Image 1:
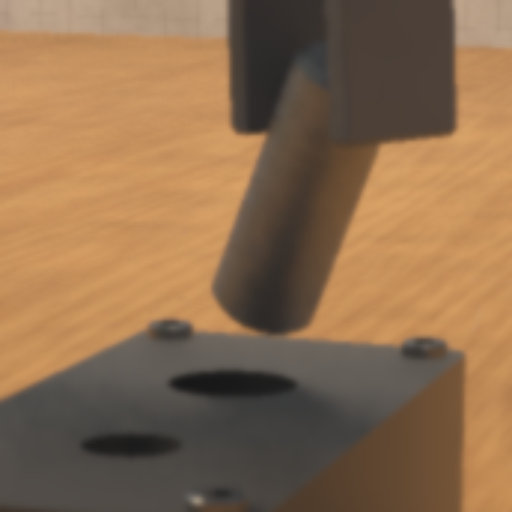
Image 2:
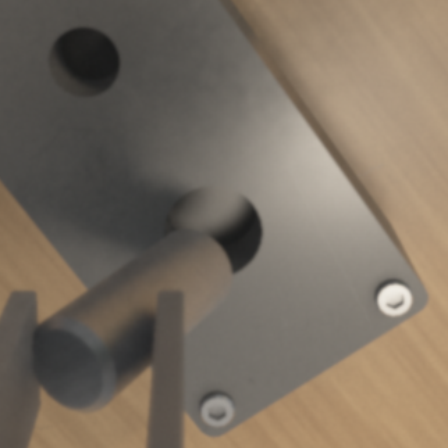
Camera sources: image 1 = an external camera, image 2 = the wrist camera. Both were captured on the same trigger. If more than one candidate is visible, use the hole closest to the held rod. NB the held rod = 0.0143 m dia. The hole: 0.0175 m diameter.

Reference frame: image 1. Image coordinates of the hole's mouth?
[232, 383]

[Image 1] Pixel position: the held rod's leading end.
[259, 308]

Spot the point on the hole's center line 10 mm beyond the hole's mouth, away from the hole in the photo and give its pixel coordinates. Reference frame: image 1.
[233, 309]

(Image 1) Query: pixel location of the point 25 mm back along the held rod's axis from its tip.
[319, 151]

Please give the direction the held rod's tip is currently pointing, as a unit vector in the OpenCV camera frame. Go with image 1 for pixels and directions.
[-0.32, 0.85, 0.42]

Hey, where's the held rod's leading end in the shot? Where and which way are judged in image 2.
[197, 266]

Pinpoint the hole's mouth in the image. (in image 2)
[213, 232]

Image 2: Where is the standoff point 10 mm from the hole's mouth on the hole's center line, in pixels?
[213, 253]

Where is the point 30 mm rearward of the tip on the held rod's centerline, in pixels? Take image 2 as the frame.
[98, 344]

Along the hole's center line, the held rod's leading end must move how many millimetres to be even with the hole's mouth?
10 mm

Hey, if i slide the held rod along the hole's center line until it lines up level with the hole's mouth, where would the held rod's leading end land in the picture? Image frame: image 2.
[197, 244]

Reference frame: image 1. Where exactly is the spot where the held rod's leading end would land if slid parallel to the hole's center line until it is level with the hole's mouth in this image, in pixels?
[258, 385]

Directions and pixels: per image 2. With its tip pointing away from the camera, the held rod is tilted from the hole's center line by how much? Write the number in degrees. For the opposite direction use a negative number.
-2

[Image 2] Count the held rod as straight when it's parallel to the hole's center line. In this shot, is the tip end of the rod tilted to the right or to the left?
It's tilted to the right.

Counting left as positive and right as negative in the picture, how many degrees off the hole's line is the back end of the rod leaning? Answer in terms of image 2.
27°

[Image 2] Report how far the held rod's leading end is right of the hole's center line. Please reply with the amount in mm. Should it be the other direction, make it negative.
-3

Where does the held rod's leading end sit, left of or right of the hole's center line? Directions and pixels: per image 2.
left

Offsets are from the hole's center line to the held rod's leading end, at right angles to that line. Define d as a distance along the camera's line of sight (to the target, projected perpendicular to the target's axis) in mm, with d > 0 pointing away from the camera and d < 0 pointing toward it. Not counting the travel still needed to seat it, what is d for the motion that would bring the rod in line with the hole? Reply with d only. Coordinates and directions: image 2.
-2

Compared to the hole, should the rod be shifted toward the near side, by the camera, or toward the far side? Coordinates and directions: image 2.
Toward the near side, 2 mm.

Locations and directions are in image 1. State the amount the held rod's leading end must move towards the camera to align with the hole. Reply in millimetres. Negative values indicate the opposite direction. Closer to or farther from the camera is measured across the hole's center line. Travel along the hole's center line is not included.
-1

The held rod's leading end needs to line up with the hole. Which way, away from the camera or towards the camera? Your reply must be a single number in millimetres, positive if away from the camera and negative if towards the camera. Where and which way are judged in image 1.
1
